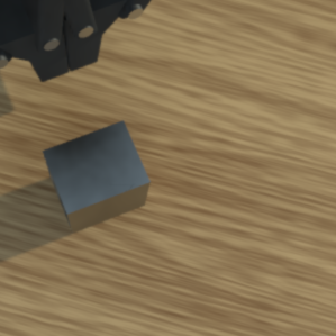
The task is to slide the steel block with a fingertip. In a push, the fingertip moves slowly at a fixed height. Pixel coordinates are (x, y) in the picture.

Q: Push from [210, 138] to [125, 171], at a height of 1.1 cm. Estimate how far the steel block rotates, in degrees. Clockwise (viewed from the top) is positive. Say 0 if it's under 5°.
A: 0

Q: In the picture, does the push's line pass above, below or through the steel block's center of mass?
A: Through it

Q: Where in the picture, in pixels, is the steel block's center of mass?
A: [96, 179]
